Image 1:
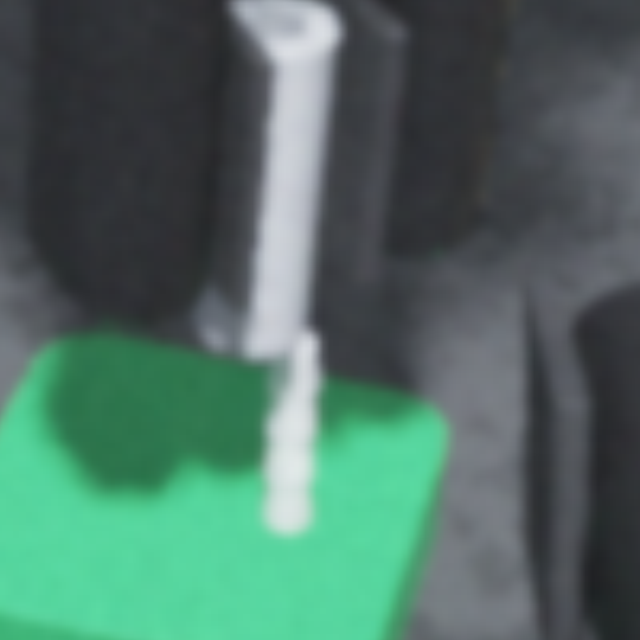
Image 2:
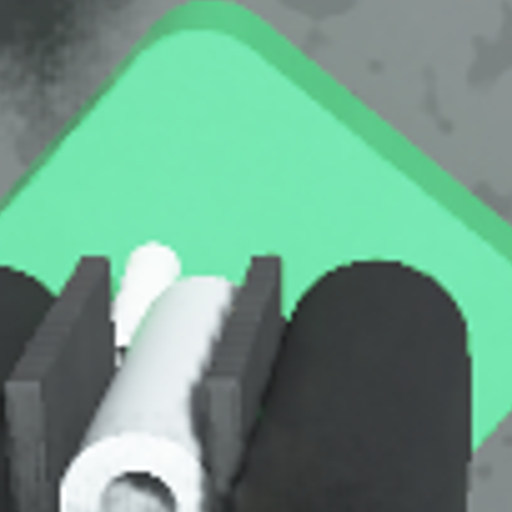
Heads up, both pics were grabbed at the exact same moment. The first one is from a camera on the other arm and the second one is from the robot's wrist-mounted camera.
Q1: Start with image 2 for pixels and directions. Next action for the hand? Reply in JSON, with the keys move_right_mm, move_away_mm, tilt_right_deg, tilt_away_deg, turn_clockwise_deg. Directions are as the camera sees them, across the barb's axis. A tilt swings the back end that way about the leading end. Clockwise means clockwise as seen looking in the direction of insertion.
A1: {"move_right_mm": -5.5, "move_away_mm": 6.0, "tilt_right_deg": 3, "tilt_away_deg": -1, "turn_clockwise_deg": 0}

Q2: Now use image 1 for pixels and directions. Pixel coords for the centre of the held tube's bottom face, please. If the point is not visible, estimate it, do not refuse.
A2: (249,325)

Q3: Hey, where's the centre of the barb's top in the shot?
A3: (294,342)

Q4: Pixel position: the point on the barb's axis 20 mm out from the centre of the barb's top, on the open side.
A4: (302,173)

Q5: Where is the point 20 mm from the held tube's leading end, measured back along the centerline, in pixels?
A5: (266,145)

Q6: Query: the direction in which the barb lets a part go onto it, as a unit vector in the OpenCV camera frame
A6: [-0.06, 0.82, 0.58]

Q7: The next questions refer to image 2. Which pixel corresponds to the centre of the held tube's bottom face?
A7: (206,337)

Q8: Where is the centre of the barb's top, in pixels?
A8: (125,358)

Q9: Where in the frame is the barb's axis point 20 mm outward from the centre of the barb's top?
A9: (94,455)

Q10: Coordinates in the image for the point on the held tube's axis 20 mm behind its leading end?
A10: (166,435)

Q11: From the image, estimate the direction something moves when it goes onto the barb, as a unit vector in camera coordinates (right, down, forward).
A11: [-0.08, -0.25, 0.96]

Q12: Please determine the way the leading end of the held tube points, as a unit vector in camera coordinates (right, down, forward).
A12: [-0.03, -0.25, 0.97]

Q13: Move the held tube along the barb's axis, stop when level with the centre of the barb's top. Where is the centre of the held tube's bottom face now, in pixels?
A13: (213,304)

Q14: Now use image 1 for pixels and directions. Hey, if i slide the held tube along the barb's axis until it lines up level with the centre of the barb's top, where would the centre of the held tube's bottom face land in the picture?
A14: (247,388)
